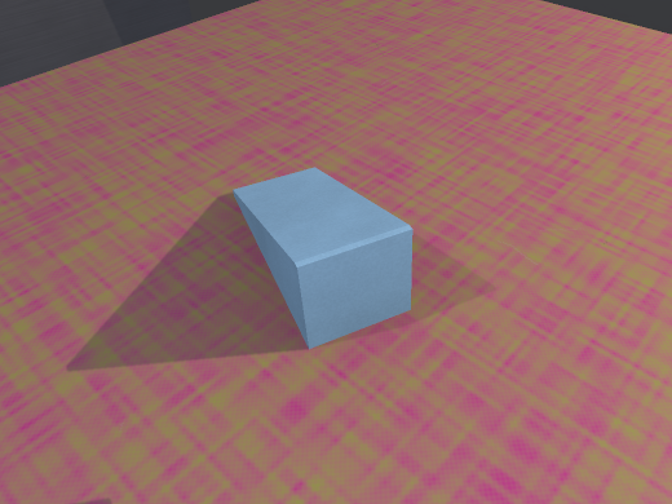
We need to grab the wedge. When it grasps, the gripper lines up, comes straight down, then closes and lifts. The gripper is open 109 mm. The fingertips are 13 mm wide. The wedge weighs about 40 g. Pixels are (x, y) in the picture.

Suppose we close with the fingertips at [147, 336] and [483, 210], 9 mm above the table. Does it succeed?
Yes
